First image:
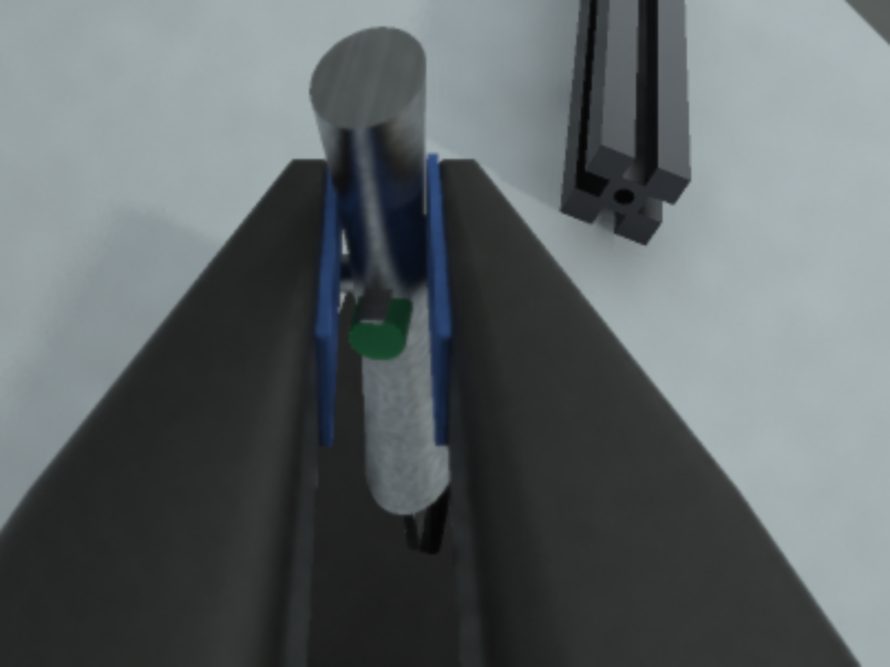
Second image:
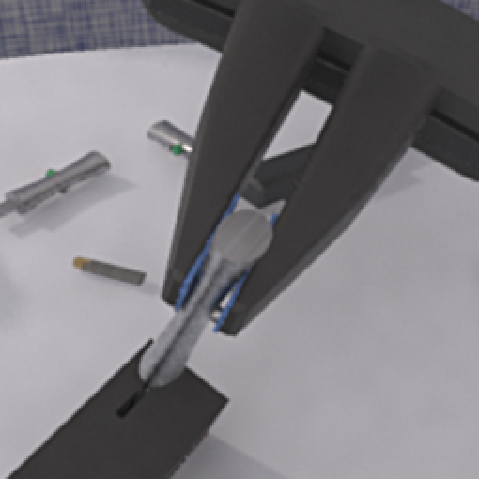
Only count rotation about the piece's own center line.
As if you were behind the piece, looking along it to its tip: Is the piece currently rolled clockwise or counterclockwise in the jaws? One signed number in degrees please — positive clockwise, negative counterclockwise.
9
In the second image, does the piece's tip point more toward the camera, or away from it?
away
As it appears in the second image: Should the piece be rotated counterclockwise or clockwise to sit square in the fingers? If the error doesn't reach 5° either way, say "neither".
counterclockwise
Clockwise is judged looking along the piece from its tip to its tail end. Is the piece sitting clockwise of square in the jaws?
no
